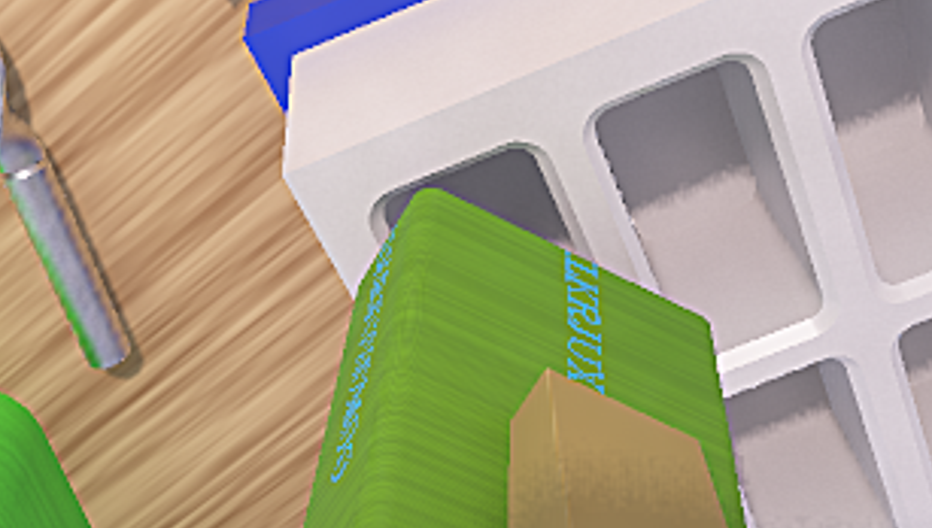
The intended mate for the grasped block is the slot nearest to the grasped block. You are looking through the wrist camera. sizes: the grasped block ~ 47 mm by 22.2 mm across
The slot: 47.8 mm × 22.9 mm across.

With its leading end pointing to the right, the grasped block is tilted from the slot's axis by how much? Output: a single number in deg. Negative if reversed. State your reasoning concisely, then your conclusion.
Leading end at (535, 308)
10 mm back along its center line: (534, 353)
If it were straight, that would be at (545, 351)
The difference has a component of 11.1 px to the left
At about 7.47 px/mm, that's 11.1 / 7.47 = 1.5 mm
Its tail end leans asin(1.5 / 10) = 9° that way, so its leading end points to the right
Answer: 9

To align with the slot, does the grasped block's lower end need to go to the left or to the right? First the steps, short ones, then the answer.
Leading end at (535, 308), slot at (515, 308)
Gap along the axis ≈ 5.8 mm
Pushed straight in, it lands at (530, 285)
Its miss has a component of 18.7 px to the right
Scale that way ≈ 6.87 px/mm
Offset = 18.7 / 6.87 = 2.7 mm
Answer: left

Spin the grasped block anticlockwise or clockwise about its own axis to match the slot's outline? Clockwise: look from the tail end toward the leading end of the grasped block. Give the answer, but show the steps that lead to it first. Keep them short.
Across its leading end, its midline runs from (390, 240) to (672, 372)
Matched to the slot, that would run from (473, 178) to (590, 423)
So it's rolled about 39° anticlockwise
Answer: clockwise

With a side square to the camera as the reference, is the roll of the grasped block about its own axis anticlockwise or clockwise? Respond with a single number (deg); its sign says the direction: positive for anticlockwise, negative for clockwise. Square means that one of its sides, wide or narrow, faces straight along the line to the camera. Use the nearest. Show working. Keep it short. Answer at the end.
Across its leading end, its midline runs from (390, 240) to (672, 372)
Square to the camera, that would run from (373, 305) to (698, 311)
So it's rolled about 29° clockwise
Answer: -29

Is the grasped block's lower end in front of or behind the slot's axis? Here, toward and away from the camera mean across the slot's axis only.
in front

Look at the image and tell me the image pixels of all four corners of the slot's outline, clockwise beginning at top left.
(375, 210), (530, 147), (640, 394), (503, 447)

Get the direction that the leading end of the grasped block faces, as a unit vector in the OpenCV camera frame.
[0.01, -0.51, 0.86]
